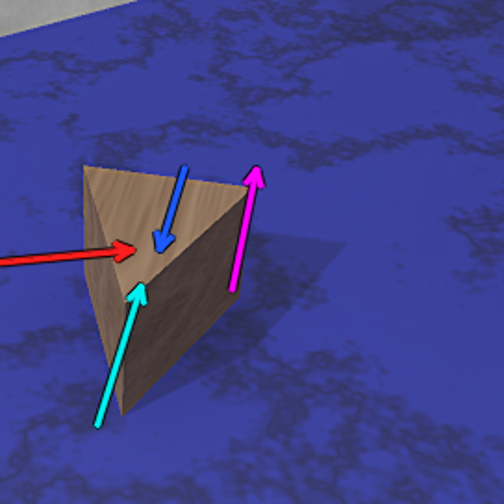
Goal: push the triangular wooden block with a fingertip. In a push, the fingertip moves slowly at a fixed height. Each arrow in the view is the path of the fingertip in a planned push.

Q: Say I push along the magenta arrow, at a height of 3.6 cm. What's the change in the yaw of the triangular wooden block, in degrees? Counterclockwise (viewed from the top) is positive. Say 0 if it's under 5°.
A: 19

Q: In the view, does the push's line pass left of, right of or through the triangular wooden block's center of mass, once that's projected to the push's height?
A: Right of it

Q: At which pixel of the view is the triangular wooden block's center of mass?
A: [151, 272]

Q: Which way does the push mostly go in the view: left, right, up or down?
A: up

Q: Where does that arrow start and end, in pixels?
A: From [232, 289] to [256, 169]
